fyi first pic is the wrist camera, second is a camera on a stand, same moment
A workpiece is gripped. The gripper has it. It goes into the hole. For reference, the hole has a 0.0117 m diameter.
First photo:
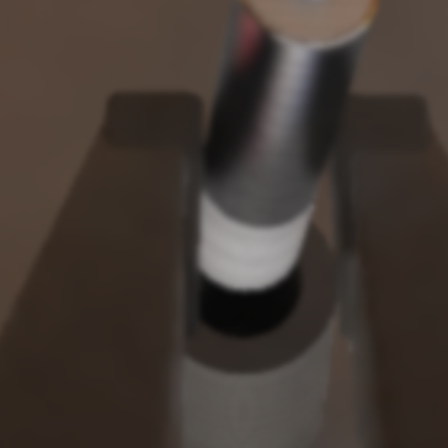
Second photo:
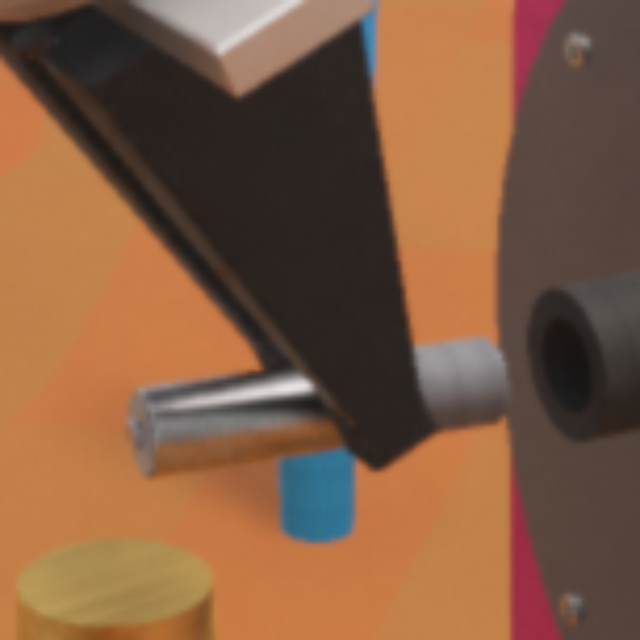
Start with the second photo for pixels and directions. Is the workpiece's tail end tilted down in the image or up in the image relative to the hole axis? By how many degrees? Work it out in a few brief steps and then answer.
Tip at [491, 379]
30 mm back along its center line: [254, 416]
If it were straight, that would be at [265, 427]
The difference has a component of 13.0 px up in the image
At about 8.74 px/mm, that's 13.0 / 8.74 = 1.5 mm
Its tail end leans asin(1.5 / 30) = 3° that way, so its tip points down in the image
=> Up, 3°
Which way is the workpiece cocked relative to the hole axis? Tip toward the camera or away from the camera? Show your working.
If it were straight, the workpiece would be seen about 63° from end-on
It's seen about 68° from end-on
Its tail end leans 68 - 63 = 5° away from the camera, so its tip points toward the camera
=> Toward
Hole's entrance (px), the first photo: [242, 280]
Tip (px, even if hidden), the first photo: [243, 236]
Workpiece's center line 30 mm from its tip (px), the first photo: [284, 76]
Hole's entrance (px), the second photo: [566, 365]
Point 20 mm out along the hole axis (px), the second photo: [420, 396]
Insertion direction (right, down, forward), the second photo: [0.90, -0.14, 0.41]
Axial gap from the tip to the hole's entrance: 10.3 mm
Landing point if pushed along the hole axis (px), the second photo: [566, 364]
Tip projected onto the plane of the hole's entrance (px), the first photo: [242, 281]
